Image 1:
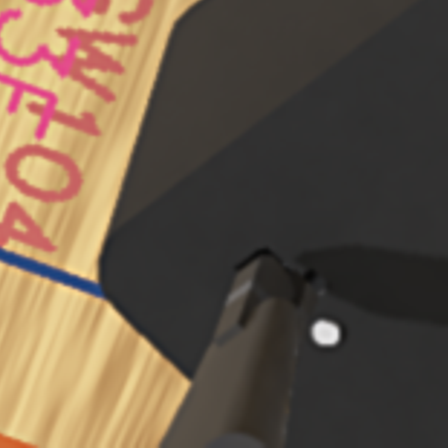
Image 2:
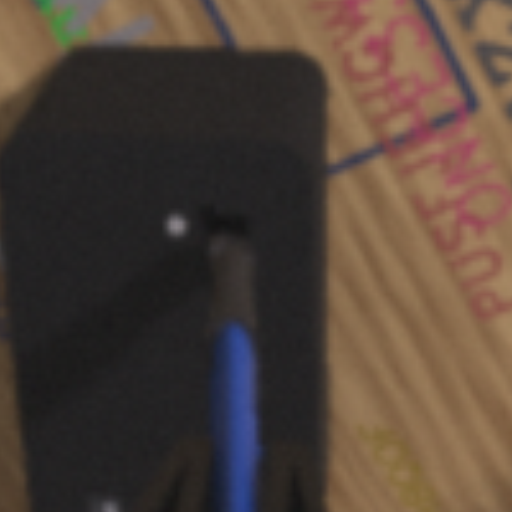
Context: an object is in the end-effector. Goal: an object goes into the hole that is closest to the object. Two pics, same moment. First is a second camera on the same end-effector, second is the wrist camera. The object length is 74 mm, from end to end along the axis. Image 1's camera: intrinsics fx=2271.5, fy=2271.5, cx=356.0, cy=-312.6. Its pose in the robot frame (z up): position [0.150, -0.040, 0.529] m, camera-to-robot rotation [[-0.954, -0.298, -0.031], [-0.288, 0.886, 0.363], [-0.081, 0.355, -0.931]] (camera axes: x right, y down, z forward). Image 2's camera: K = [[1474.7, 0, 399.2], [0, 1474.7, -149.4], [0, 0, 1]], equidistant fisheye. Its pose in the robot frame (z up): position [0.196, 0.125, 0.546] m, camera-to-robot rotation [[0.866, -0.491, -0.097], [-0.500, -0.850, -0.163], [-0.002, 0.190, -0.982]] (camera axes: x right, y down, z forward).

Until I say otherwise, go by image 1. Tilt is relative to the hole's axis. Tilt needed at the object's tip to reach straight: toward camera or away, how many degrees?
Toward, 5°
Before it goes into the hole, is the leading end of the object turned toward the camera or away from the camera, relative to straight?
away
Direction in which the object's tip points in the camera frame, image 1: [0.14, -0.27, 0.95]
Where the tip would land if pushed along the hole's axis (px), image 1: (279, 261)
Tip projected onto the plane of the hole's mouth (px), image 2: (233, 238)
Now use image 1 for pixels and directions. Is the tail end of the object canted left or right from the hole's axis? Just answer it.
Left
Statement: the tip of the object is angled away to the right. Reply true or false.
true
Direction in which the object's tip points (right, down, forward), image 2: [-0.11, -0.21, 0.97]
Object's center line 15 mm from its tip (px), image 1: (240, 379)
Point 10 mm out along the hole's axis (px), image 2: (213, 263)
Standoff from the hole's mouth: 1.4 mm
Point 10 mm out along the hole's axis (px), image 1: (260, 362)
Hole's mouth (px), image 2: (223, 227)
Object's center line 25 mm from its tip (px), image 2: (233, 346)
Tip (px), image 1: (277, 271)
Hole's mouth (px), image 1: (276, 281)
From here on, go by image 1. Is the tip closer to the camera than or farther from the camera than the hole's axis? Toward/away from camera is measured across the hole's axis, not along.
Closer
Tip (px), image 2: (232, 243)
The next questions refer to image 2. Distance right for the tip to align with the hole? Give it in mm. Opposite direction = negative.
-1.6
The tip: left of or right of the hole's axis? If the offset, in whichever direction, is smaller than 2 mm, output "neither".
neither
